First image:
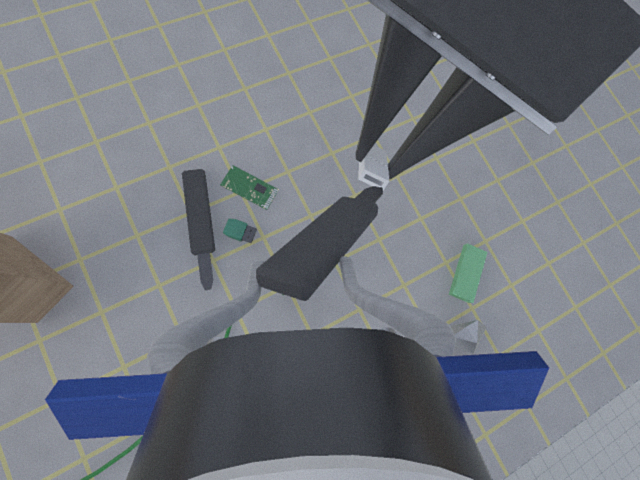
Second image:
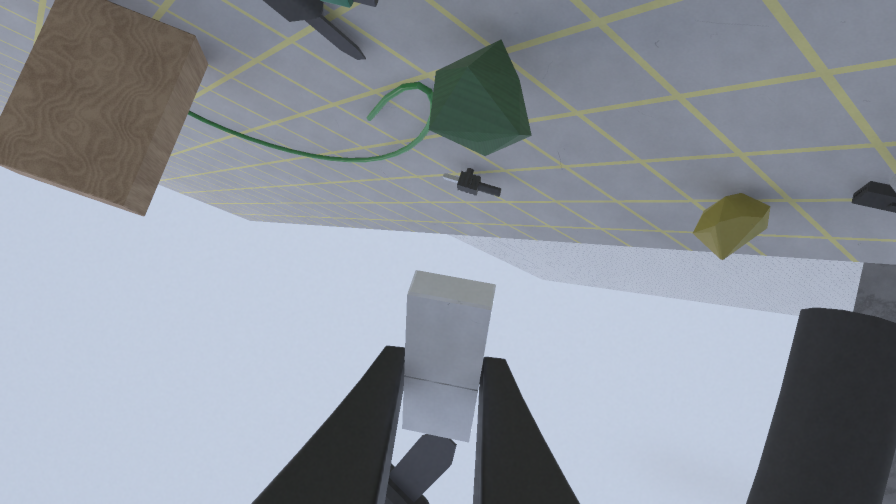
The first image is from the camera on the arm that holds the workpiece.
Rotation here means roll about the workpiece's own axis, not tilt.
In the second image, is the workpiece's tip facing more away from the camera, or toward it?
toward
